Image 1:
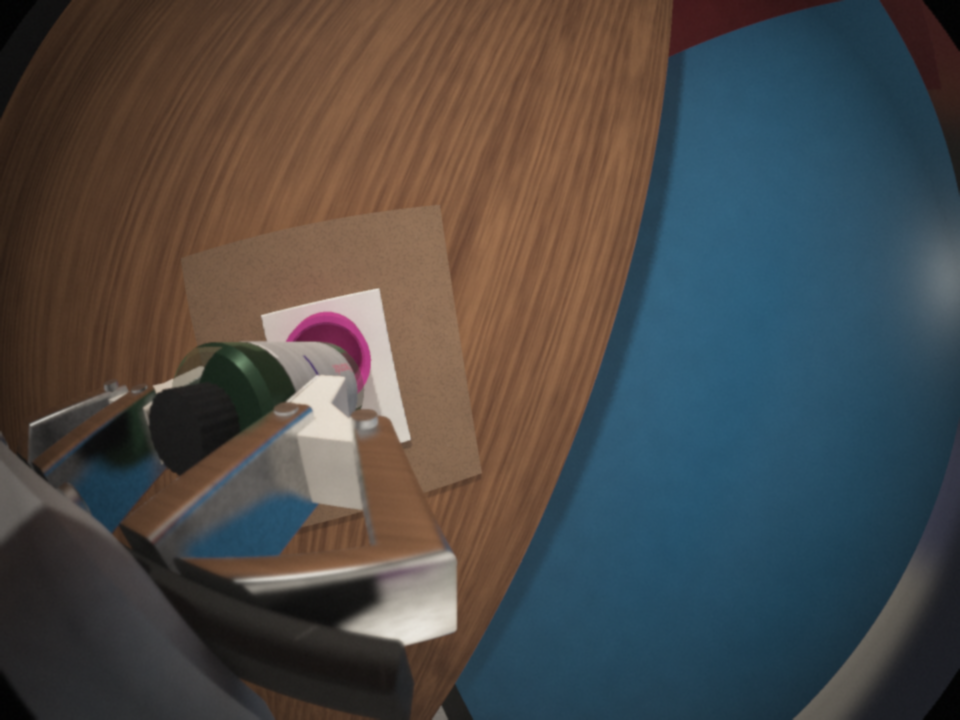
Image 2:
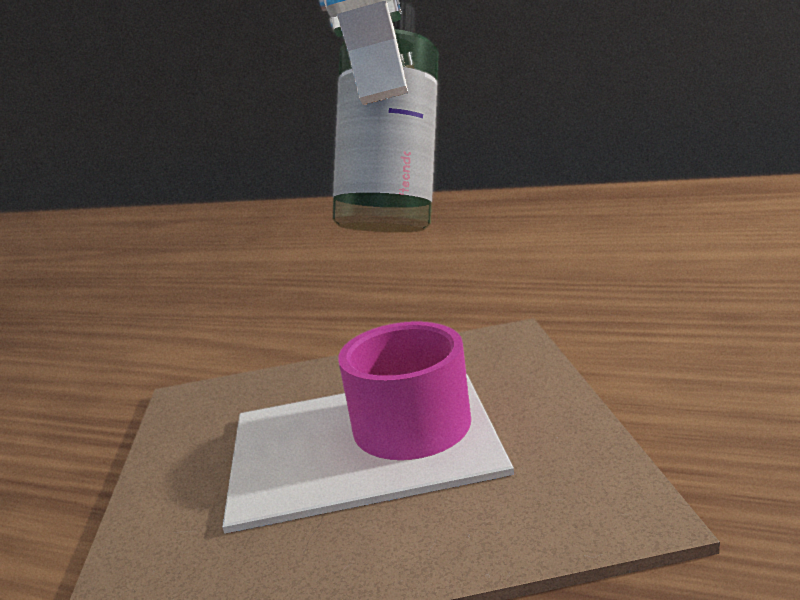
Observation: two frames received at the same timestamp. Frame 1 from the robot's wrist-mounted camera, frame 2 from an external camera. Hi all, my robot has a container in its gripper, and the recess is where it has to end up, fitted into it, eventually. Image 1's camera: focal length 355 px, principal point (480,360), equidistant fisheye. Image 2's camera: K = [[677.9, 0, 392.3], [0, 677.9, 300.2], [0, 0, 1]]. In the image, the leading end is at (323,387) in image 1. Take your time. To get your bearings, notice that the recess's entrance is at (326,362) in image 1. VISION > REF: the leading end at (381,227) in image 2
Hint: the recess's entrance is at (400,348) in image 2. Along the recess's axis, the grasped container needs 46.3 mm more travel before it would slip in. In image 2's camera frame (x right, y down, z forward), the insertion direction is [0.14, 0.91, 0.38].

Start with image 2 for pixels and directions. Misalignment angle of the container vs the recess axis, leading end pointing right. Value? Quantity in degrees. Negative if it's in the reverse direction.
-11
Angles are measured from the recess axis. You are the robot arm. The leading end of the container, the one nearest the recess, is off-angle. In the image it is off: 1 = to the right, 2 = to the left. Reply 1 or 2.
2
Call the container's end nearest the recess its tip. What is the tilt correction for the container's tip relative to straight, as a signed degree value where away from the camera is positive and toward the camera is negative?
+22°
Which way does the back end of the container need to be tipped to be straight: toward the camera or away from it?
The back end needs to be tipped toward the camera.
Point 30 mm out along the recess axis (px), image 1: (325,377)
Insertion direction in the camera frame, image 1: [-0.40, -0.19, 0.90]
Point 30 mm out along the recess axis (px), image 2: (388,272)
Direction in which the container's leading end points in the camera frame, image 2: [-0.05, 1.00, 0.00]
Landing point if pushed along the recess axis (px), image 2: (399,348)
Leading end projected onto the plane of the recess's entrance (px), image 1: (325,362)
